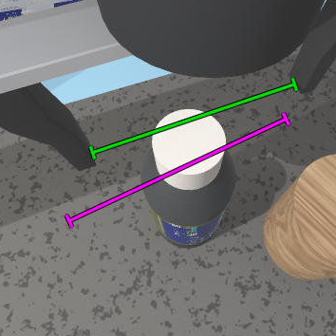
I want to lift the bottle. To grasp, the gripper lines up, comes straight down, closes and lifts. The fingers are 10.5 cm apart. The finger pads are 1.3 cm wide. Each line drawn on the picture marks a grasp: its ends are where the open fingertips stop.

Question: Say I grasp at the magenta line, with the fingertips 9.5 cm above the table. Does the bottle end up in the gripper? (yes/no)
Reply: yes
